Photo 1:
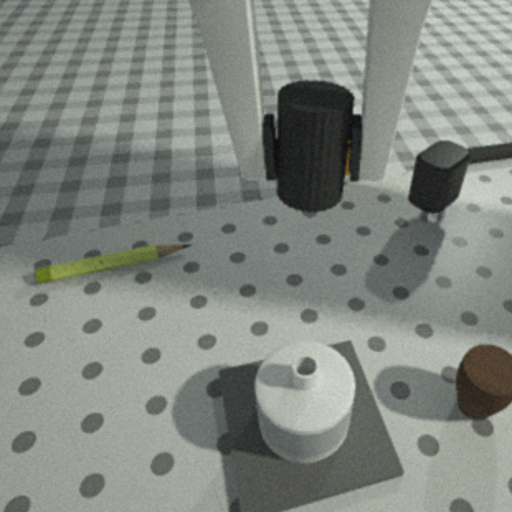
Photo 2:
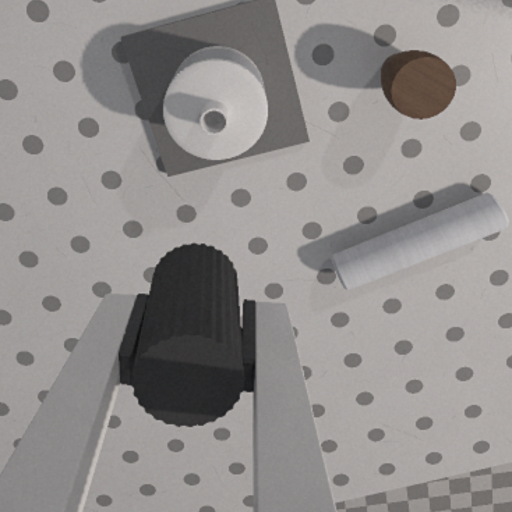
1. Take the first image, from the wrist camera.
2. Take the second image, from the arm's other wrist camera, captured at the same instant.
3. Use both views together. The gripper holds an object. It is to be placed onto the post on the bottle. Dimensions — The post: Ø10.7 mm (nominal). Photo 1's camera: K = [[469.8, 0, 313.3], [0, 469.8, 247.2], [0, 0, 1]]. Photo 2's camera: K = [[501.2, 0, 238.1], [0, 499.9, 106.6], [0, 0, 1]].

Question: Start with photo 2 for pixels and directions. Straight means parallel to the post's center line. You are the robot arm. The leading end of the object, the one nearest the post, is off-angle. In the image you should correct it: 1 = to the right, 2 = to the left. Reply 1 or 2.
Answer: 1
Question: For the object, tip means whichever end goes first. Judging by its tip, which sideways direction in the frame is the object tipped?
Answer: Left
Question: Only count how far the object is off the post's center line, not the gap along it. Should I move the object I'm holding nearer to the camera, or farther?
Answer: I should move it nearer.
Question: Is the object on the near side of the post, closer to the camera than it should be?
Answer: No
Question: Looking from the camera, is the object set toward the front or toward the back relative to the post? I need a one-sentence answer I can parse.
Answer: It is set toward the back.
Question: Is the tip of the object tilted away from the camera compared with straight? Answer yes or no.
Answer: yes
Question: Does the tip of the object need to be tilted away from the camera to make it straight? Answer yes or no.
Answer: no
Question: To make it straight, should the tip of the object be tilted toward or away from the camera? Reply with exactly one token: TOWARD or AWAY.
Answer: TOWARD
